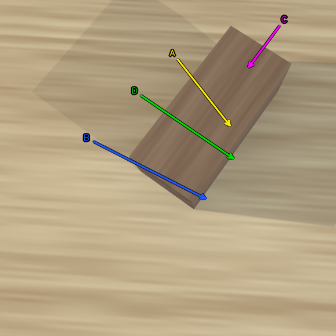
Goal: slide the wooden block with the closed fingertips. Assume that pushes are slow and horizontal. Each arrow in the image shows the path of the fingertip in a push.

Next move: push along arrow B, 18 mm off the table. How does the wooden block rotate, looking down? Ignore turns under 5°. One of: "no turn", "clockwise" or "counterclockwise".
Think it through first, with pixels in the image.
The push goes from (93, 141) to (205, 198).
In the image, it goes mostly right.
The center of mass is at (211, 120).
The push's line passes below the center of mass.
Pushing right, below the center of mass, turns it counterclockwise.
Answer: counterclockwise
